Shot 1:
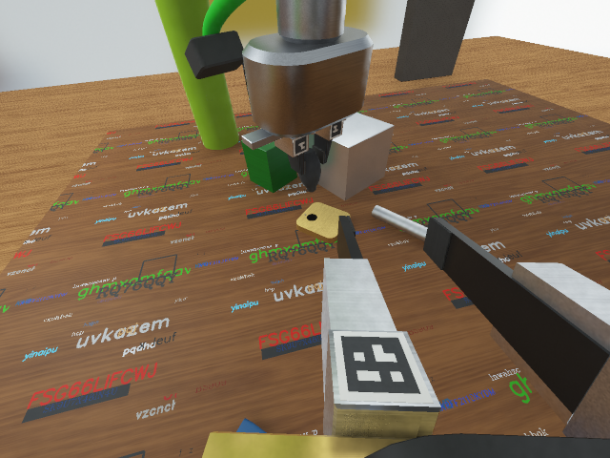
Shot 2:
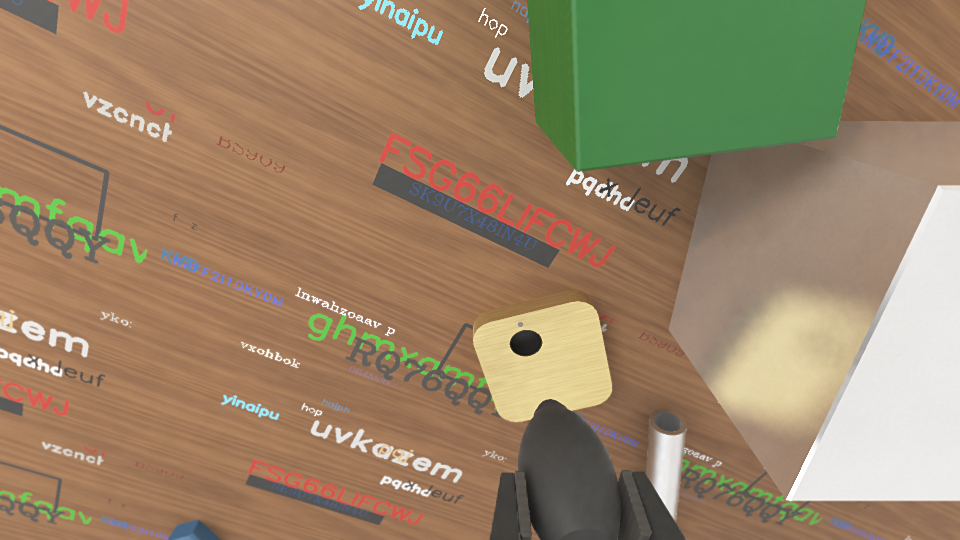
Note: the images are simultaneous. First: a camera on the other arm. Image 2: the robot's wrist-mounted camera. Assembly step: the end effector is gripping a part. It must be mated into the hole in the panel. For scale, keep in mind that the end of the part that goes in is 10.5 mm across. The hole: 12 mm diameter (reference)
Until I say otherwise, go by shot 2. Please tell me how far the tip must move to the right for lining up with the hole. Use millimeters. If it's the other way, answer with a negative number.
-3.4

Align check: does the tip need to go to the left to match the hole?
Yes

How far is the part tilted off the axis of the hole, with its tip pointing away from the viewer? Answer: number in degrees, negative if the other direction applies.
5.8

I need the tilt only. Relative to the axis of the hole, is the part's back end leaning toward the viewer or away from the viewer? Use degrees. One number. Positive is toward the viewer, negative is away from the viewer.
5.8

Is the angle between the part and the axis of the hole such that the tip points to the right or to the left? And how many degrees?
1.0 degrees left

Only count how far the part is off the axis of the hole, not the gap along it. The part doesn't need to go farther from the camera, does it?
Yes, it does.

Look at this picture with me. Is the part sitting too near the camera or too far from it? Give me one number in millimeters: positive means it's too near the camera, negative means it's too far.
+1.3 mm
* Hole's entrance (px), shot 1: [311, 217]
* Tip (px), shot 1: [311, 190]
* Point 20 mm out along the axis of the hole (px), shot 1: [311, 203]
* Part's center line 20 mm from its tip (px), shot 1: [309, 173]
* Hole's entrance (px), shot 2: [526, 343]
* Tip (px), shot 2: [549, 409]
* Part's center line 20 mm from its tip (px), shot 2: [562, 461]
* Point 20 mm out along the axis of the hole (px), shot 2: [532, 380]
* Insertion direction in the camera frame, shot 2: [-0.01, -0.44, 0.90]
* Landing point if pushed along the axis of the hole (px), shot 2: [534, 338]
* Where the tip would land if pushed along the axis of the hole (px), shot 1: [312, 215]
